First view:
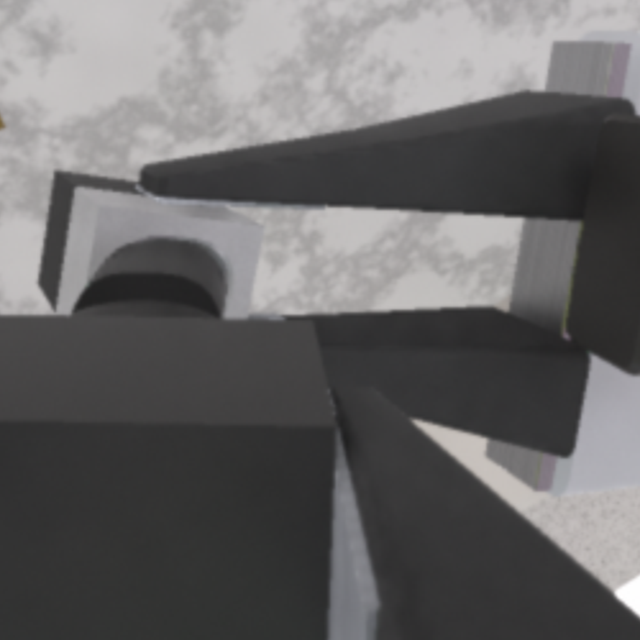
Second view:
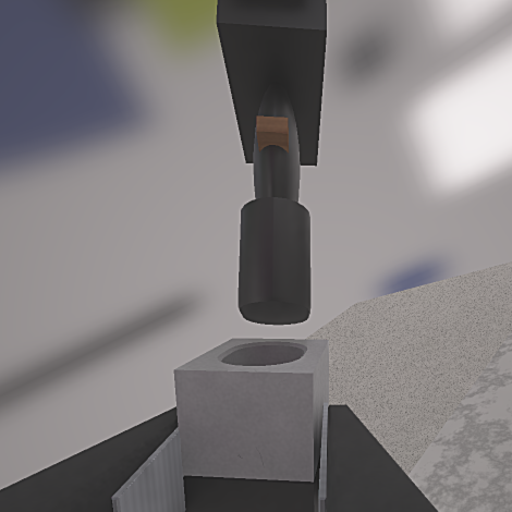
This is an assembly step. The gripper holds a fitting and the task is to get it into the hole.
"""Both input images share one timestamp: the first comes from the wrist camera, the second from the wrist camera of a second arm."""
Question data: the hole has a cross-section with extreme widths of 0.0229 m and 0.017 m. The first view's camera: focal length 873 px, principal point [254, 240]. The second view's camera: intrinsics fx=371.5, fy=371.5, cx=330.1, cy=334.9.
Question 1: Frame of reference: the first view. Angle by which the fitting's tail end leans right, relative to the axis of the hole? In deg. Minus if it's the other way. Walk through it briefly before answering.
Tip at [162, 286]
50 mm back along its center line: [119, 394]
If it were straight, that would be at [277, 391]
The difference has a component of 149.5 px left
At about 7.98 px/mm, that's 149.5 / 7.98 = 18.7 mm
Its tail end leans asin(18.7 / 50) = 22° that way, so its tip points right
So: -22
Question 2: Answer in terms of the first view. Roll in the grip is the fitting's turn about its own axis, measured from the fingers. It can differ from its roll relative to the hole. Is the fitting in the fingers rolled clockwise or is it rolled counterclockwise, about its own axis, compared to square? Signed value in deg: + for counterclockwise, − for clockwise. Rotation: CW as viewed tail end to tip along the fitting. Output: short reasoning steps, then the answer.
Across its tip, its midline runs from [101, 285] to [222, 287]
Square in the fingers, that would run from [101, 286] to [222, 286]
So it's rolled about 1° clockwise
So: -1
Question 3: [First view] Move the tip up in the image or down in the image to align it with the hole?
down
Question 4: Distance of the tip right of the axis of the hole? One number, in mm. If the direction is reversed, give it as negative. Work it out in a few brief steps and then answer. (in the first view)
Tip at [162, 286], hole at [173, 285]
Gap along the axis ≈ 8.0 mm
Pushed straight in, it lands at [150, 275]
Its miss has a component of 23.0 px left
Scale that way ≈ 5.28 px/mm
Offset = 23.0 / 5.28 = 4.4 mm
So: -4.4
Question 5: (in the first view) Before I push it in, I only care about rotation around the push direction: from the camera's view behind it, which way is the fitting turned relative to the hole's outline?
Counterclockwise
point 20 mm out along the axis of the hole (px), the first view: [208, 316]
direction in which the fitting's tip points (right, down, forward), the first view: [0.00, -0.20, 0.98]
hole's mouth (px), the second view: [264, 352]
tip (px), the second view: [275, 314]
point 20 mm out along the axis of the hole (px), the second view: [262, 262]
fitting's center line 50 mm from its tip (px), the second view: [277, 130]
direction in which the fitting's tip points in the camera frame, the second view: [0.02, 0.98, -0.20]
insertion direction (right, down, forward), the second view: [0.00, 0.98, 0.18]
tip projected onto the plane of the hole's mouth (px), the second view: [276, 347]
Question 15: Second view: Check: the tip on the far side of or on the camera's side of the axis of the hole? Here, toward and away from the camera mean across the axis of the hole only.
far side
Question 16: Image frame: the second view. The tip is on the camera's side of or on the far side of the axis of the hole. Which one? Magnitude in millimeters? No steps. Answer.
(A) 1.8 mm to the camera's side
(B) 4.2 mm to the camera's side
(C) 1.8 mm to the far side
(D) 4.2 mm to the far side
D
